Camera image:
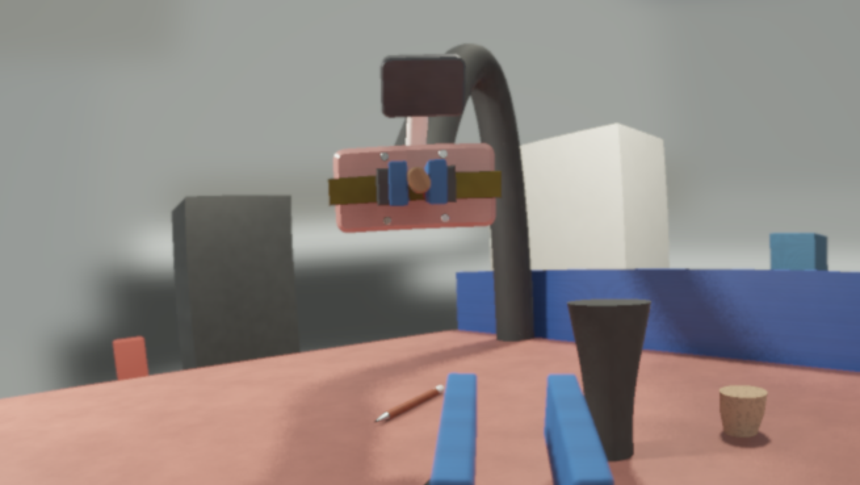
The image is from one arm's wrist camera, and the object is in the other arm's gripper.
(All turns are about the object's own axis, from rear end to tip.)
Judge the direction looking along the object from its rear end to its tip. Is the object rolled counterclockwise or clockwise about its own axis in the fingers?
clockwise

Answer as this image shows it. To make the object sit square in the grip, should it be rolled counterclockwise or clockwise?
clockwise
